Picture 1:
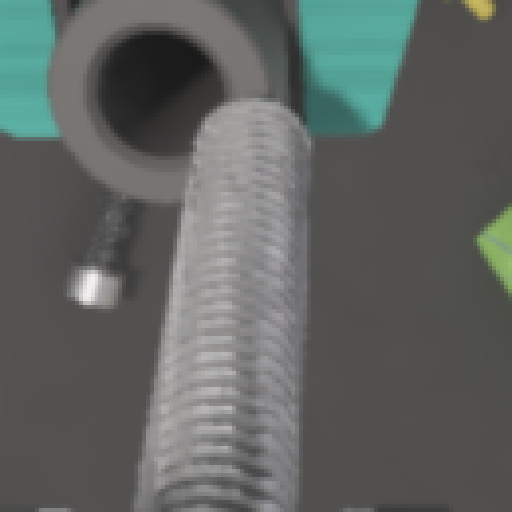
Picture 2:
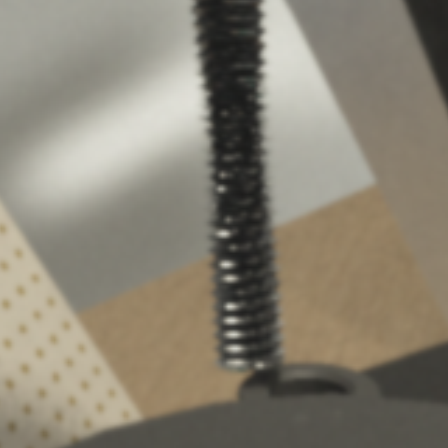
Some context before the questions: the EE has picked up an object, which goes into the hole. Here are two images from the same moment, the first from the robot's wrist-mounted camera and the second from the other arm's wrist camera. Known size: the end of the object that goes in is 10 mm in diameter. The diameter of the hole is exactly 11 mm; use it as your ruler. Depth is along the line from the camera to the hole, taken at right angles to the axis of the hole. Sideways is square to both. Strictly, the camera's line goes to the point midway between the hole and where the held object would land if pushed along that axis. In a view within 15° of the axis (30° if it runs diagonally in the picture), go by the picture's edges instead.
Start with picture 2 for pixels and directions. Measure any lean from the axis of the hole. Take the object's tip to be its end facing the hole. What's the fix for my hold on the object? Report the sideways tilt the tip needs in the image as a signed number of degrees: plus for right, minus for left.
-3°
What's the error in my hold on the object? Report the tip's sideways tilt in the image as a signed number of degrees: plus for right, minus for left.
3°
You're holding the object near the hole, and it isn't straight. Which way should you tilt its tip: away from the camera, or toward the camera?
away
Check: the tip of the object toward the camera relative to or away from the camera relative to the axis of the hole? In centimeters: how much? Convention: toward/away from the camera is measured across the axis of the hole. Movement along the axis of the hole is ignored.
Away, 0.38 cm
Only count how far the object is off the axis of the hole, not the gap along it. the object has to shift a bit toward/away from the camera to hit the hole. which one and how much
toward, 3.8 mm
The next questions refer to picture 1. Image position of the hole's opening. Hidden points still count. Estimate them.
(159,99)
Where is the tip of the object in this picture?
(253,149)
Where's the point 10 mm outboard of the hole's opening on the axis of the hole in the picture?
(137,140)
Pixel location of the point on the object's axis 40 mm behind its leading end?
(222,446)
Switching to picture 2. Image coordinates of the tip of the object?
(250,363)
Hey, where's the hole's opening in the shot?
(308,387)
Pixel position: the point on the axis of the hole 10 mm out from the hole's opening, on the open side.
(309,316)
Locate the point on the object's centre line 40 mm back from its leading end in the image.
(231,63)
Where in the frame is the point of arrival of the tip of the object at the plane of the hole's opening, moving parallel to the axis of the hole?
(250,376)
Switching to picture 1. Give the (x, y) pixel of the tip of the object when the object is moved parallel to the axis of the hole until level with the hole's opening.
(256,141)
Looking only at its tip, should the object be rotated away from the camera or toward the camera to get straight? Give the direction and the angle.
Away from the camera, 6°
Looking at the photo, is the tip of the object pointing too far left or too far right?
It's pointing too far left.
